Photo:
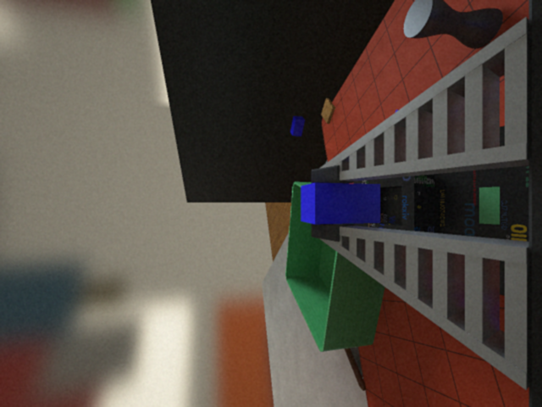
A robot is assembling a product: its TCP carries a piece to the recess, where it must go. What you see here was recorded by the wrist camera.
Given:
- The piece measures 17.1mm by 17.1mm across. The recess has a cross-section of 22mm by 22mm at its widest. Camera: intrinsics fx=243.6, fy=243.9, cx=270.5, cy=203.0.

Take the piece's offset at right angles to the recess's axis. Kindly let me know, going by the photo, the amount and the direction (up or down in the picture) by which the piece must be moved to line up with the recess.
Down, 1.2 mm
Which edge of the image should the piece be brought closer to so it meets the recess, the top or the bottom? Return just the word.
bottom
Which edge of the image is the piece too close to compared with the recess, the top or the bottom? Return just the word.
top
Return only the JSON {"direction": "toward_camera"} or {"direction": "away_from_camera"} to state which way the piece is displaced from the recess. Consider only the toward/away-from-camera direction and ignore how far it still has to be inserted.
{"direction": "toward_camera"}
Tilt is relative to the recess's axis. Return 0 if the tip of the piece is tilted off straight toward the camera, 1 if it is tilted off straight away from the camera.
0
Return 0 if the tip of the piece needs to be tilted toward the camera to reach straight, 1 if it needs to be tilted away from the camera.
1
